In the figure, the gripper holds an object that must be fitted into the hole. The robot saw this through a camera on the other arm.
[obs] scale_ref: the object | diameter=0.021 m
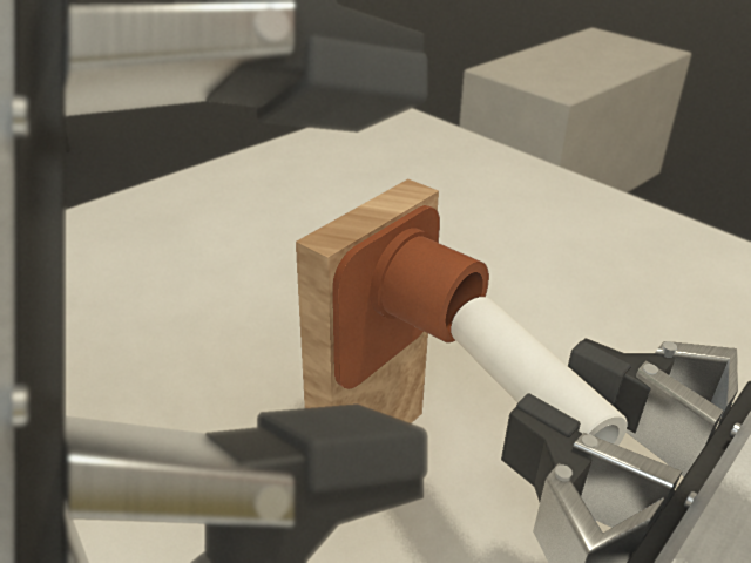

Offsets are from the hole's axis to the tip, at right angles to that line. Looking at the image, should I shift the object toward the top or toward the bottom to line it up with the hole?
Shift it toward the top of the image.

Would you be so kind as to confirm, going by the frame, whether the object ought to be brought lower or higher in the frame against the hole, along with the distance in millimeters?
Higher, 4.7 mm

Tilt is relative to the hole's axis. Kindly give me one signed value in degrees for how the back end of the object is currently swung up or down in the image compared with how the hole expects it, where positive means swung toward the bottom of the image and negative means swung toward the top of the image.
+13°

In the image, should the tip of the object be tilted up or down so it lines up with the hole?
down

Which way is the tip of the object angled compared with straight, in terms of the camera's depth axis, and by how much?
Away from the camera, 19°

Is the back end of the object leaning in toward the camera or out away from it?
toward

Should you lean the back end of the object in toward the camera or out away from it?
away

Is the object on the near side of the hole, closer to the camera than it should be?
No
